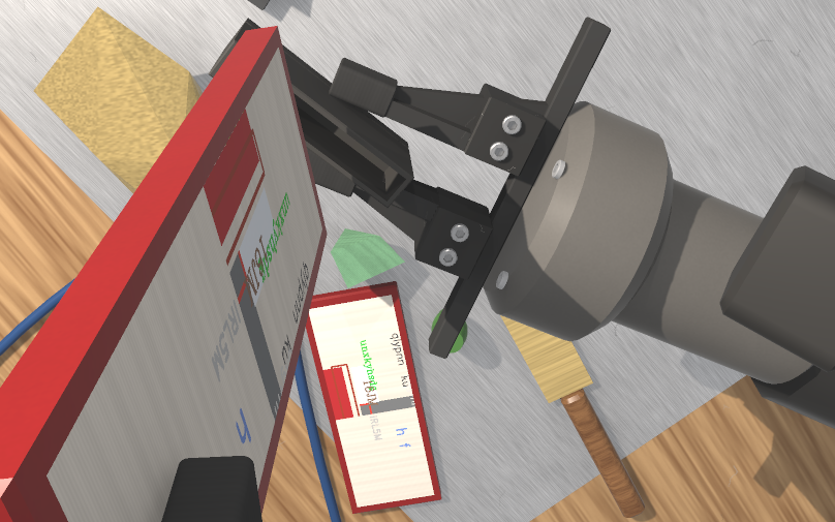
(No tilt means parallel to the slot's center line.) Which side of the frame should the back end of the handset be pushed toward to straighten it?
Right

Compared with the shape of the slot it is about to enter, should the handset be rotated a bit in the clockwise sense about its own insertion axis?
No

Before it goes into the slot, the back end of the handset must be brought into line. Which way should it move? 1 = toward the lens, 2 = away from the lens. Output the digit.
1

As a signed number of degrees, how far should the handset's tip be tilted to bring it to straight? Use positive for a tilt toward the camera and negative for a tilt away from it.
-6°

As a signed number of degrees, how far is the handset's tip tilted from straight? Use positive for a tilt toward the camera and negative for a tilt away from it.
+6°

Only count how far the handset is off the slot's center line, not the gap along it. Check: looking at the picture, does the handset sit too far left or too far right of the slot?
Too far left

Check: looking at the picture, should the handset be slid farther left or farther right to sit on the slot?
Farther right

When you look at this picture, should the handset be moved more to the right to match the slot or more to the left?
right

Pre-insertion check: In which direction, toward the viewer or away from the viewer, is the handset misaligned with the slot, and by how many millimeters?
Toward the viewer, 1.2 mm

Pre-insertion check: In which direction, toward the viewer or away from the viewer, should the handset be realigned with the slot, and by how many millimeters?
Away from the viewer, 1.2 mm

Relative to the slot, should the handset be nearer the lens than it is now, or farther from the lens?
Farther
